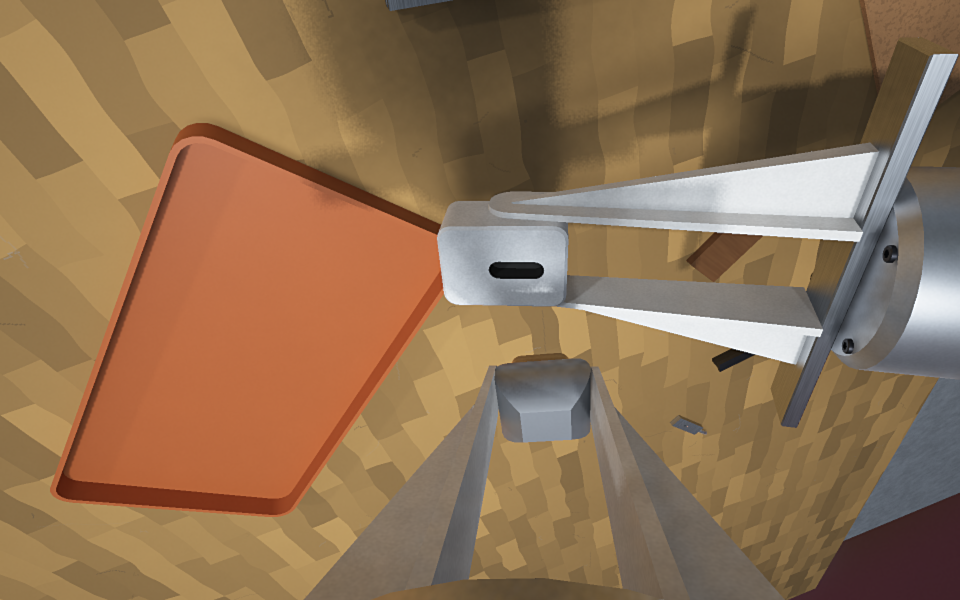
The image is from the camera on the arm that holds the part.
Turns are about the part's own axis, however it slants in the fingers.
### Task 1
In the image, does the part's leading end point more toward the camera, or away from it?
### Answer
Away

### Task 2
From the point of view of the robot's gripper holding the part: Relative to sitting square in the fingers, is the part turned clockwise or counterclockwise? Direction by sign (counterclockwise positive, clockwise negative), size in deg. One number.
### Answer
+3

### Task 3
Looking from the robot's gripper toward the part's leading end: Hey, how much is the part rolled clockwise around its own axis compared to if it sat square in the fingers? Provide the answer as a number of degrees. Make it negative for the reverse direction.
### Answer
-3
